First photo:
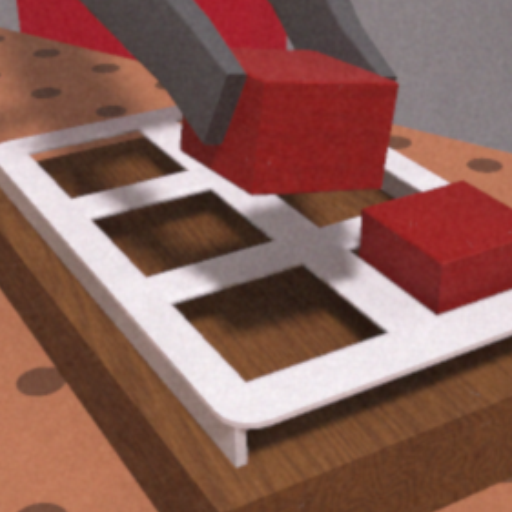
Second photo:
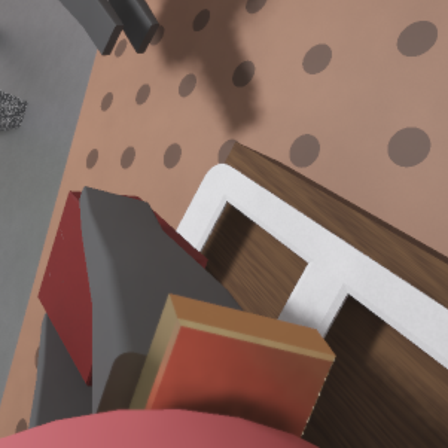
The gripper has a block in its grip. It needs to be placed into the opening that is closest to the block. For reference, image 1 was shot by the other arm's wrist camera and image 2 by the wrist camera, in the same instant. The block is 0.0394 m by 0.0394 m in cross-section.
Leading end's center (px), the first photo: (278, 170)
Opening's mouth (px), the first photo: (277, 314)
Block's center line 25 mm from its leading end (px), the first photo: (290, 76)
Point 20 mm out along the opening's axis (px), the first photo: (276, 251)
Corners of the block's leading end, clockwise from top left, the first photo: (181, 152), (300, 148), (378, 189), (251, 196)
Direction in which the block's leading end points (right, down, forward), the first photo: [-0.13, 0.92, 0.37]
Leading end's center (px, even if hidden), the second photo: (152, 279)
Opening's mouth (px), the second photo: (232, 281)
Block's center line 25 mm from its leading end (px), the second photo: (85, 280)
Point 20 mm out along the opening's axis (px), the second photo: (193, 269)
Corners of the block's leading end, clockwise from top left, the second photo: (139, 198), (207, 260), (166, 373), (108, 294)
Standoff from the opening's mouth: 40 mm
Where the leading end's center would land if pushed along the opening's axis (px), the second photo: (238, 302)
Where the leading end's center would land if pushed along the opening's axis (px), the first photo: (278, 299)
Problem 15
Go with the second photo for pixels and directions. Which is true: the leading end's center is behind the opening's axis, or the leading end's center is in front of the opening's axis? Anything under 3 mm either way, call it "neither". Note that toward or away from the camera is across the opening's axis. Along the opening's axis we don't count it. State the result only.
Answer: In front
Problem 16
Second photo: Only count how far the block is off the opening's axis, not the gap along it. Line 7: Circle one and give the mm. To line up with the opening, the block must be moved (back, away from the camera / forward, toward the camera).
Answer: Back, away from the camera, 4 mm
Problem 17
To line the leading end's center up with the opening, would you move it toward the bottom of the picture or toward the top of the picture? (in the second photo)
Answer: Up
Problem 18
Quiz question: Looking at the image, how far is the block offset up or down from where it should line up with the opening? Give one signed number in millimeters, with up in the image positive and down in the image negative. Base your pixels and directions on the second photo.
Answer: -7 mm
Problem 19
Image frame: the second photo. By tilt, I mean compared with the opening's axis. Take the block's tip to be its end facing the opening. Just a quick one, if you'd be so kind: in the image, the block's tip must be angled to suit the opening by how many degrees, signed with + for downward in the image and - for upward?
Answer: +12°
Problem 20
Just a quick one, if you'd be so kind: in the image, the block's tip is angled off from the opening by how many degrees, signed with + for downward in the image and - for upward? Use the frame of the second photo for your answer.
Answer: -12°
